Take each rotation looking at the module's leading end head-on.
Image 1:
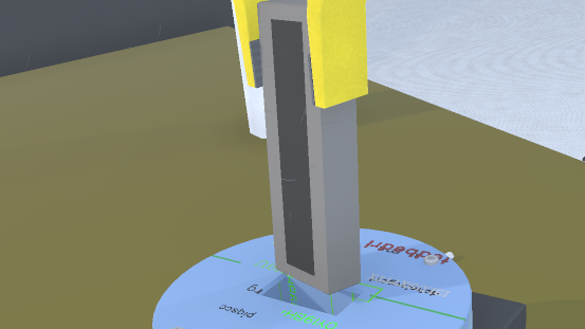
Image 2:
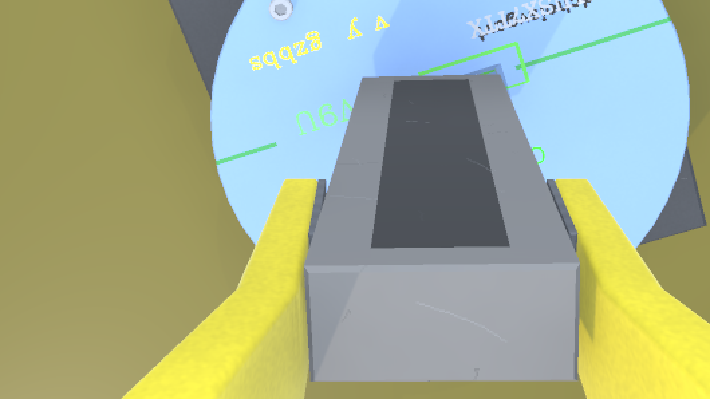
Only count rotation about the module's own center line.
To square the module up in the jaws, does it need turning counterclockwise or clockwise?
counterclockwise
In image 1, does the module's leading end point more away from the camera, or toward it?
away
